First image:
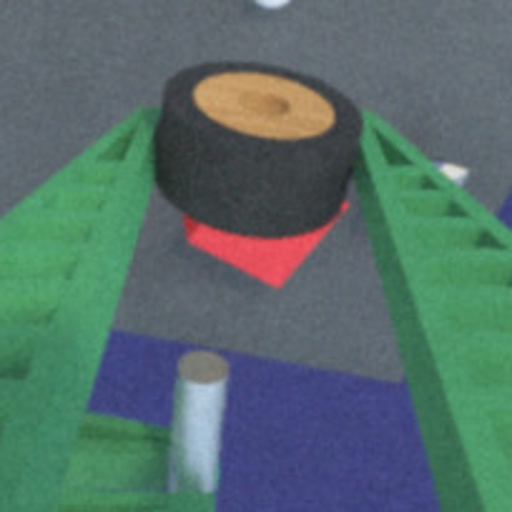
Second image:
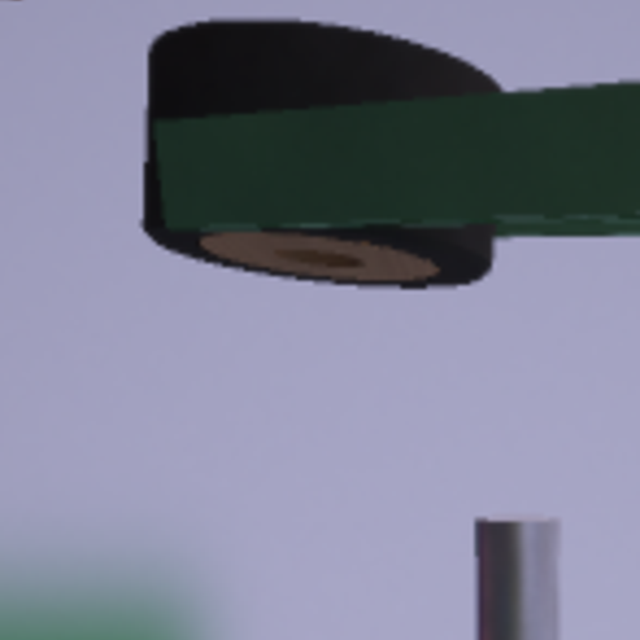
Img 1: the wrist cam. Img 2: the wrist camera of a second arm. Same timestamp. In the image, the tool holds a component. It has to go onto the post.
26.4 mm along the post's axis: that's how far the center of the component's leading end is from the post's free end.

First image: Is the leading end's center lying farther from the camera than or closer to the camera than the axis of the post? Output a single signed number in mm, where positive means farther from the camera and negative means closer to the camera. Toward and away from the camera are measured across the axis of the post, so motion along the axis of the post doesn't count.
20.8
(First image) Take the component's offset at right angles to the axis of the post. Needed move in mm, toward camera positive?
20.8 mm
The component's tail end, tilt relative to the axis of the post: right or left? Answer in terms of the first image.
Right
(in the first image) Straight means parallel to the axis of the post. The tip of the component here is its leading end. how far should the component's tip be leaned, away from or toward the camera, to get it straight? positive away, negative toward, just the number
-5°
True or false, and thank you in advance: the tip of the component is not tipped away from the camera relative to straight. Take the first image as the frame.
False
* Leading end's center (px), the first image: (248, 184)
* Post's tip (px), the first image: (203, 367)
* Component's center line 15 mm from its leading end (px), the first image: (262, 114)
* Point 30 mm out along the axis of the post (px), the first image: (219, 218)
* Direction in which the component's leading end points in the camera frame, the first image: [-0.17, 0.88, 0.45]
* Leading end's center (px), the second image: (320, 258)
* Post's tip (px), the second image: (518, 518)
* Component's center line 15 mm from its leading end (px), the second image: (329, 105)
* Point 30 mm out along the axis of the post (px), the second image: (518, 214)
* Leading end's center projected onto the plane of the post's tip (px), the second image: (328, 515)
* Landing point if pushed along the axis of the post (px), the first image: (234, 301)
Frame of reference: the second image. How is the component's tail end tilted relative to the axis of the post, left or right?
Right
